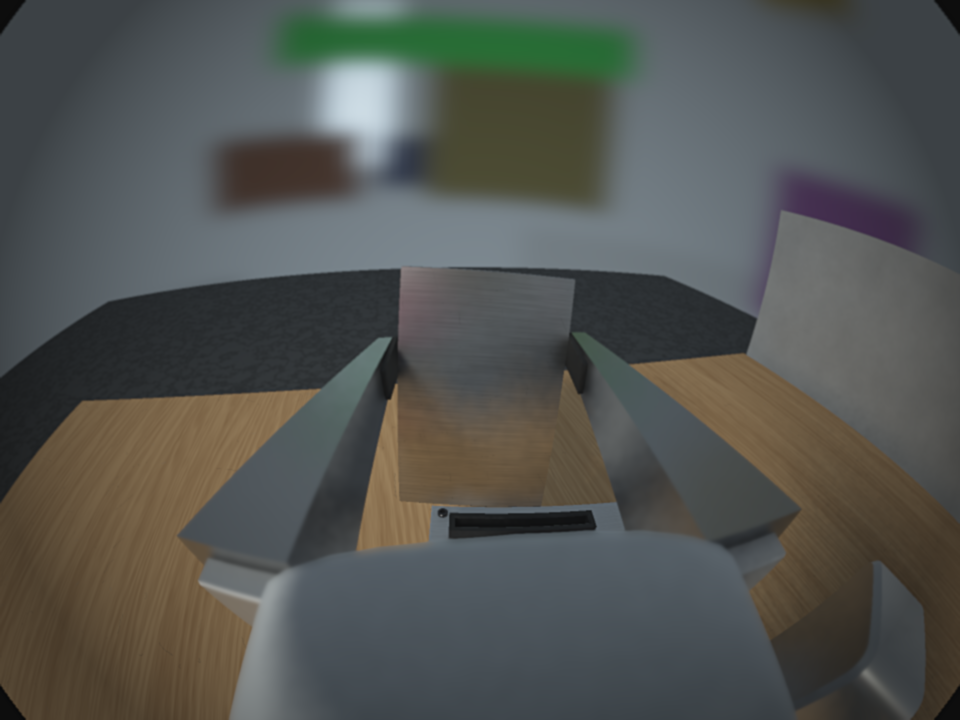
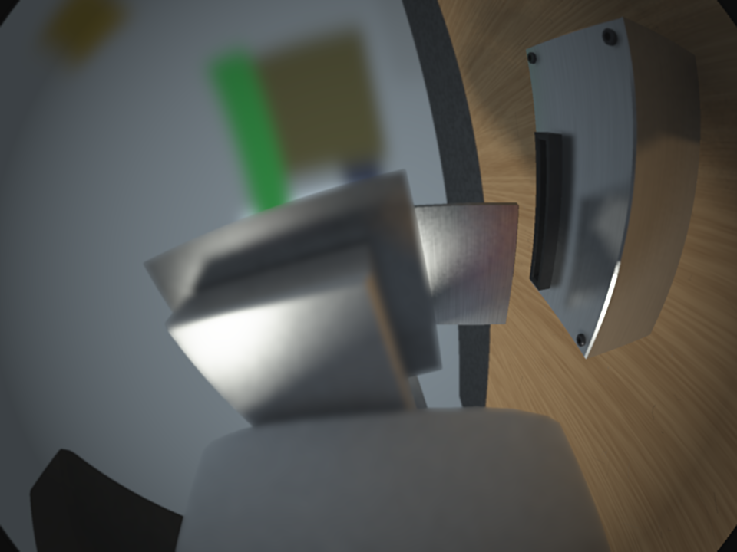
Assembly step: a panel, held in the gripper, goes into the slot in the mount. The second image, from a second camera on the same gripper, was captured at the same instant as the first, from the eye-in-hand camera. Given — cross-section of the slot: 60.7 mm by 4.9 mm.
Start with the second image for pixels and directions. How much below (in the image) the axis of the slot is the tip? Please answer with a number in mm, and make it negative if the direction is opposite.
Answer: 20.6

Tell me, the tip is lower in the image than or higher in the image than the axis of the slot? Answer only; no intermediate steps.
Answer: lower

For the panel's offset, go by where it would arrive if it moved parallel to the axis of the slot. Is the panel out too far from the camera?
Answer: Yes

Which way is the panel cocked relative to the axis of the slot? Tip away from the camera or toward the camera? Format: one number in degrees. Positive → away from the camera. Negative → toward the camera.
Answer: -10

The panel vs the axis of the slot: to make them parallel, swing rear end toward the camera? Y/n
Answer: yes

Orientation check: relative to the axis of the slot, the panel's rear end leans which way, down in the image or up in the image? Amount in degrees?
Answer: up, 7 degrees
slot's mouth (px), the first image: (524, 521)
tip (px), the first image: (470, 503)
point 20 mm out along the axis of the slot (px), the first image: (530, 491)
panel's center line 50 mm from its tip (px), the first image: (479, 391)
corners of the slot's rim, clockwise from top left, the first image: (455, 517), (587, 514), (590, 522), (454, 525)
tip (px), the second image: (512, 269)
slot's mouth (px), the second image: (541, 215)
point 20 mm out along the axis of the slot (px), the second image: (497, 220)
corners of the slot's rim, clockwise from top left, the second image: (538, 139), (544, 140), (536, 282), (532, 276)
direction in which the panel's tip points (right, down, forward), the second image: [0.96, -0.01, -0.29]
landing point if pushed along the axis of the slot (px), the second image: (535, 266)
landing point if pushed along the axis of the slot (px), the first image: (469, 520)
